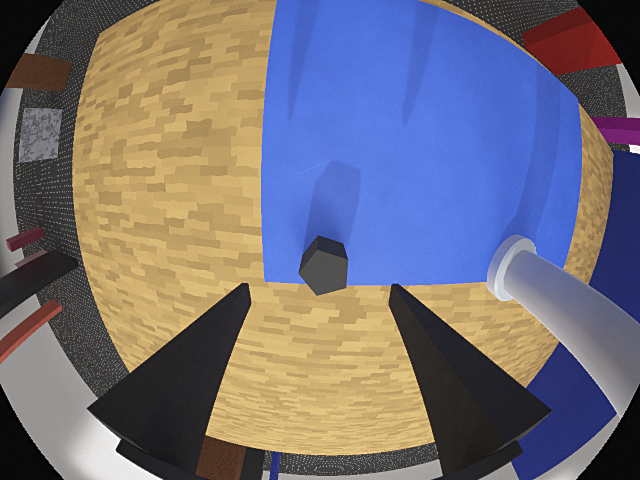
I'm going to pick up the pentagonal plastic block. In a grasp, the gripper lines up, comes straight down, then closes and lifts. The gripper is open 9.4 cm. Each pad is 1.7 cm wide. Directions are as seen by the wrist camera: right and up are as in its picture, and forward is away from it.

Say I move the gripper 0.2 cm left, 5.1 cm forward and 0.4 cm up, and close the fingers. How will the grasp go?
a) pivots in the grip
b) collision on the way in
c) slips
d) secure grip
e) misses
d

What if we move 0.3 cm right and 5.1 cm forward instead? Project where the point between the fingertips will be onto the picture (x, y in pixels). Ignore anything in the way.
(322, 281)

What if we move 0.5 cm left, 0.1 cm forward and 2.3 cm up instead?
(311, 259)

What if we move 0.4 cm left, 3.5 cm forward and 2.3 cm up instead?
(314, 255)

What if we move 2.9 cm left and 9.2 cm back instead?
(213, 371)

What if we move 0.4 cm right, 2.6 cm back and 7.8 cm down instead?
(325, 412)

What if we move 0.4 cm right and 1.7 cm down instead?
(325, 318)

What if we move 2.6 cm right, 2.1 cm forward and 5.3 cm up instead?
(355, 216)

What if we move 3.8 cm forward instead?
(319, 283)
